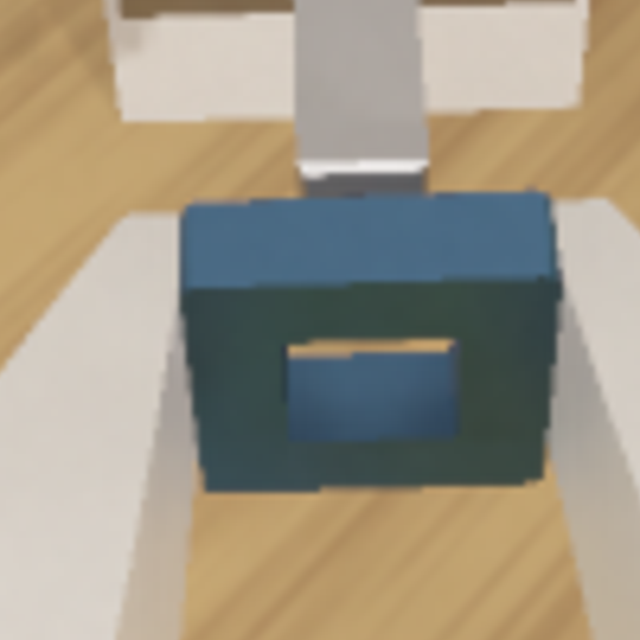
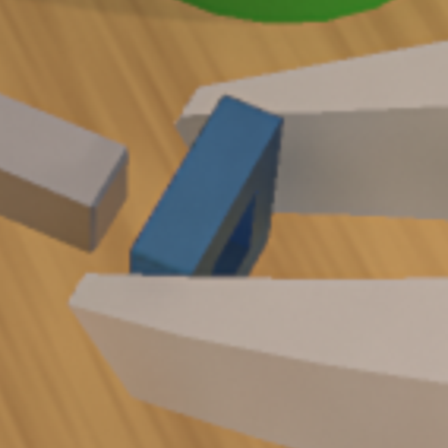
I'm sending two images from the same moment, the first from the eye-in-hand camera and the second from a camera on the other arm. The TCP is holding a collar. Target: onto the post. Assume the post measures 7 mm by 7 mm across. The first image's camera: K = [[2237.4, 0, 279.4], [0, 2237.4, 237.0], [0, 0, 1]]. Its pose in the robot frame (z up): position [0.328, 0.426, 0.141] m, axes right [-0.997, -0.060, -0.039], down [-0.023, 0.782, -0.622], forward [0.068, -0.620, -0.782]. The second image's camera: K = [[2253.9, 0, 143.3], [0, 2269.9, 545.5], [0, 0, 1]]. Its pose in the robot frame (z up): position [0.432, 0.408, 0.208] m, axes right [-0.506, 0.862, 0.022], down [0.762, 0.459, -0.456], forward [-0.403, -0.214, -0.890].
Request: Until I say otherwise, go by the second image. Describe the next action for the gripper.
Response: It's lined up and straight, so guide it straight on.
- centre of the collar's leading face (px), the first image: [367, 304]
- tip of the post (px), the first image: [363, 209]
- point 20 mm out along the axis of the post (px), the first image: [379, 530]
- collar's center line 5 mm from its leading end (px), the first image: [371, 382]
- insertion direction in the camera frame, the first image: [-0.01, -0.78, 0.62]
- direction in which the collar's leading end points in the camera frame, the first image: [-0.01, -0.78, 0.62]
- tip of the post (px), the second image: [112, 202]
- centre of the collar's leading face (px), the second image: [173, 232]
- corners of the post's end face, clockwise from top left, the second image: [128, 155], [127, 197], [96, 249], [96, 207]
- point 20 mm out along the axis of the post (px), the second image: [323, 291]
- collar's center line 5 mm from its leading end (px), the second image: [225, 254]
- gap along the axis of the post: 6 mm
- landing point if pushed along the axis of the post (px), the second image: [112, 207]
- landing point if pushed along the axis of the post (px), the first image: [363, 216]
